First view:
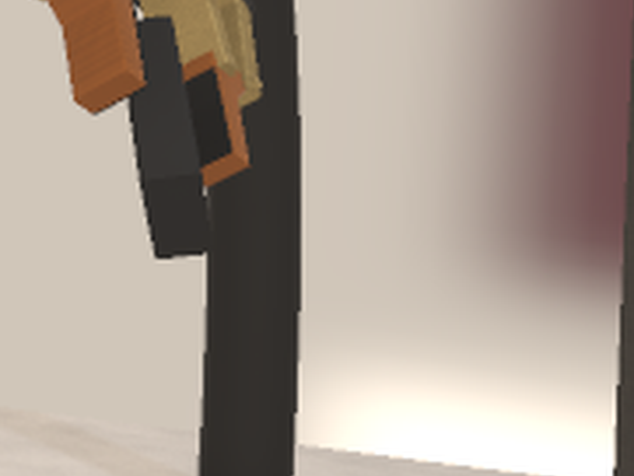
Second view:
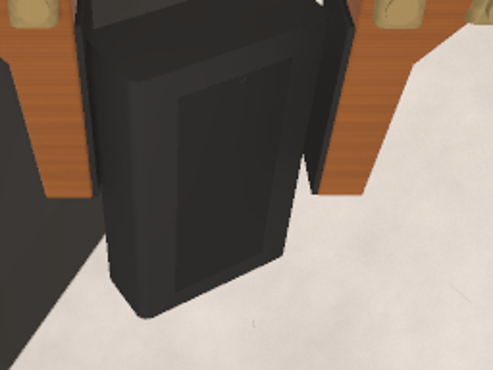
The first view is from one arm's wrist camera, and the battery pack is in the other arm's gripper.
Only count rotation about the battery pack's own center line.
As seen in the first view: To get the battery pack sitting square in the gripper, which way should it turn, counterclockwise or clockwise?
counterclockwise
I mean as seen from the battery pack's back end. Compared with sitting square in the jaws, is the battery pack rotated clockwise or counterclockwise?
counterclockwise
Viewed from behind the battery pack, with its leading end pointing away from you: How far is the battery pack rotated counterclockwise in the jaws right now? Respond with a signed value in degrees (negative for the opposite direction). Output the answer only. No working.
+30
